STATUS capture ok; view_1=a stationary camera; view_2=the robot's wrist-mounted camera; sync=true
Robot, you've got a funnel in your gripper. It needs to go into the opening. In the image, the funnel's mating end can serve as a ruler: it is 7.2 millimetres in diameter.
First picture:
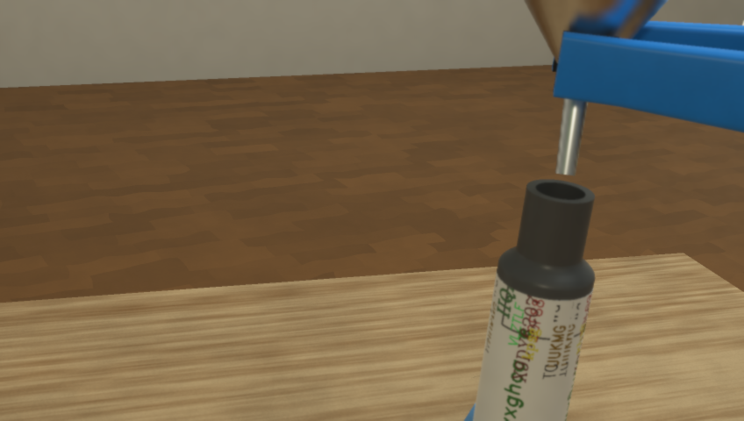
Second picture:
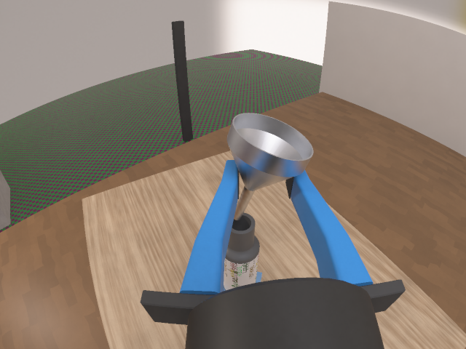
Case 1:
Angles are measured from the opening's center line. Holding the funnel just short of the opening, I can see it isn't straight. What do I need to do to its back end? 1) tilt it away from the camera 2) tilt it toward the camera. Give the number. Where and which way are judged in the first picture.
2
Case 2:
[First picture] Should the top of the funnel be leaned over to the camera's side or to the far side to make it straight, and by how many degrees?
To the camera's side, 18 degrees.
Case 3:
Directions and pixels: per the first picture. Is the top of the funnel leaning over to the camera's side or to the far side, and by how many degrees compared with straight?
To the far side, 18 degrees.
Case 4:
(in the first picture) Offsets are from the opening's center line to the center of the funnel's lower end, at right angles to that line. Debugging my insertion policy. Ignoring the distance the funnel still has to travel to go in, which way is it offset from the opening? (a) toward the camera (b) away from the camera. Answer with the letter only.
a
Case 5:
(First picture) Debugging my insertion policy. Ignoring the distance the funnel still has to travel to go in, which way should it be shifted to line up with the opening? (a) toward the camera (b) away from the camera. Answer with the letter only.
b
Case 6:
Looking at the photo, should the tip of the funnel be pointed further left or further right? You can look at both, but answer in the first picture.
It should be pointed further left.
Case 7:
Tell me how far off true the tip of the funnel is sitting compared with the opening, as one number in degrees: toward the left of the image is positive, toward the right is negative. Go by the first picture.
-2°
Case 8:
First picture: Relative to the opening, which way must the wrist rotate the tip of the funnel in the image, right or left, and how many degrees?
Left, 2 degrees
